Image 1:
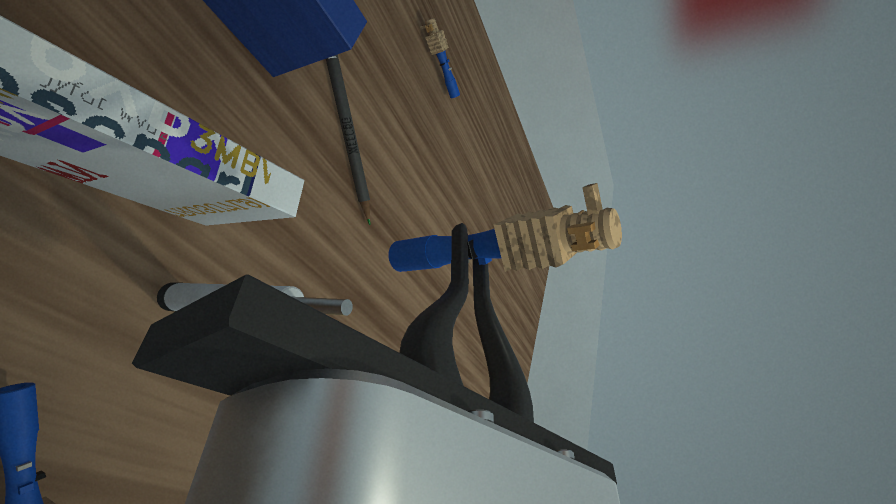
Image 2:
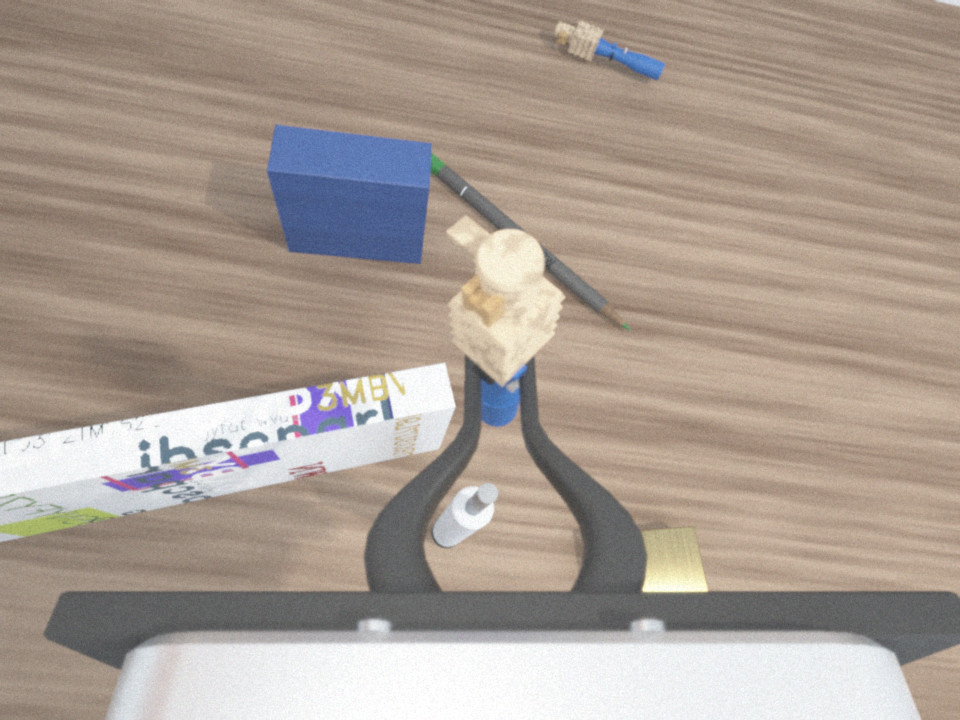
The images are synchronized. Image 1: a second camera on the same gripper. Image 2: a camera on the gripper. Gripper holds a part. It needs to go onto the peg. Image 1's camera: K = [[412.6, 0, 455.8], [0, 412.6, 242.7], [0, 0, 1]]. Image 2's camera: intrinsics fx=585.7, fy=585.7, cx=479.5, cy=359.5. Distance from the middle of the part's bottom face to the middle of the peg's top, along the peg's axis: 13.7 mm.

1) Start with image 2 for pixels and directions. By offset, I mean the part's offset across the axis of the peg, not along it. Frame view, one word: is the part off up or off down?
up
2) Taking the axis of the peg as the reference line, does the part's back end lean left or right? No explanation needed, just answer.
left
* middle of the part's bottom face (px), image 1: (399, 256)
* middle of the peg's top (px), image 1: (346, 307)
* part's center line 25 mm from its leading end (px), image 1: (462, 247)
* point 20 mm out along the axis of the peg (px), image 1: (397, 310)
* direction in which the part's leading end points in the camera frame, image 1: [-0.79, 0.11, 0.60]
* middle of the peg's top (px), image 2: (488, 493)
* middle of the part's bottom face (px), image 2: (496, 407)
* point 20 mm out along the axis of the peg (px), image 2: (503, 478)
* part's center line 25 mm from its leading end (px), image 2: (500, 369)
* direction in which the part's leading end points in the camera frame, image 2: [0.00, 0.37, 0.93]
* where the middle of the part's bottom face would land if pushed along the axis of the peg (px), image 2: (487, 422)
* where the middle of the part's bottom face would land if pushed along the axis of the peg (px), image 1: (366, 257)
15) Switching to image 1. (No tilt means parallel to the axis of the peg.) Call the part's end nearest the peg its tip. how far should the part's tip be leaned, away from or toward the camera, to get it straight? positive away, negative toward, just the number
-8°
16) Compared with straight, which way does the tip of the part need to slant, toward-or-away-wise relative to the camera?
Toward the camera
